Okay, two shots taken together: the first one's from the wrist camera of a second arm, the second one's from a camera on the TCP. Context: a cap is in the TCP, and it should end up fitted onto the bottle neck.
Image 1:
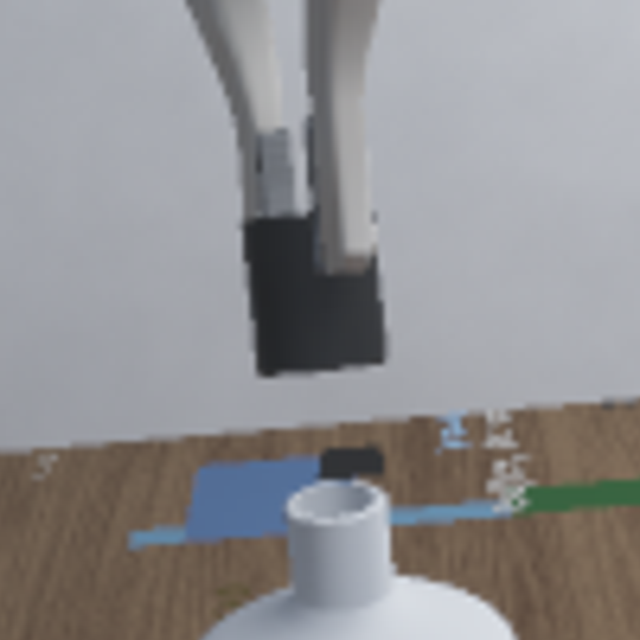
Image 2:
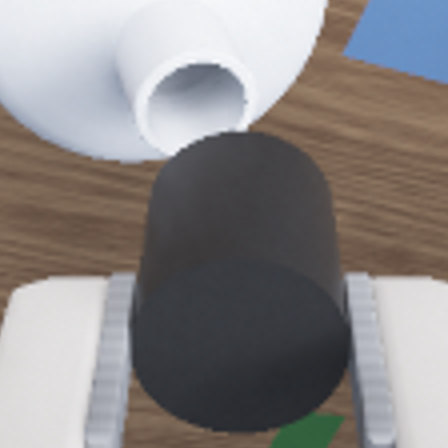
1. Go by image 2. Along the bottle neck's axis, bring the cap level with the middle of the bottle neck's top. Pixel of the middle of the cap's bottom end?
(195, 105)
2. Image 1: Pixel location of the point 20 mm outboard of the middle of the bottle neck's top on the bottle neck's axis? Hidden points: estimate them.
(318, 336)
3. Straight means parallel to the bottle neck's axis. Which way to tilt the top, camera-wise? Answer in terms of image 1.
Toward the camera.
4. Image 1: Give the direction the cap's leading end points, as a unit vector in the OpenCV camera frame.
[0.11, 0.99, -0.01]
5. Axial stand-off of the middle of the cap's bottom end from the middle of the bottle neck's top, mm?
16.1 mm
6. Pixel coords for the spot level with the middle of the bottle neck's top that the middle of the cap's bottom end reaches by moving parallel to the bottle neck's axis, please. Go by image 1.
(336, 500)
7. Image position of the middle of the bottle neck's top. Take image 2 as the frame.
(196, 107)
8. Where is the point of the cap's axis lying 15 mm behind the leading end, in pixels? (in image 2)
(239, 325)
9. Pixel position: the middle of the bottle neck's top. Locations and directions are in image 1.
(334, 500)
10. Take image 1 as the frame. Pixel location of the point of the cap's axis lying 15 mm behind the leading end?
(308, 237)
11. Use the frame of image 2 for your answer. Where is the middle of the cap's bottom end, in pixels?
(240, 209)
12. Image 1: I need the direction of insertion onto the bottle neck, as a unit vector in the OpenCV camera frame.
[0.10, 0.96, 0.27]
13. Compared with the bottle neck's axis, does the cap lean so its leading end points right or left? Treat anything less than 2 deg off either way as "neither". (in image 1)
neither
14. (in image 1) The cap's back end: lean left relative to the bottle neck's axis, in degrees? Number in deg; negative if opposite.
+0.4
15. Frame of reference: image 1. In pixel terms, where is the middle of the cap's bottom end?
(322, 368)
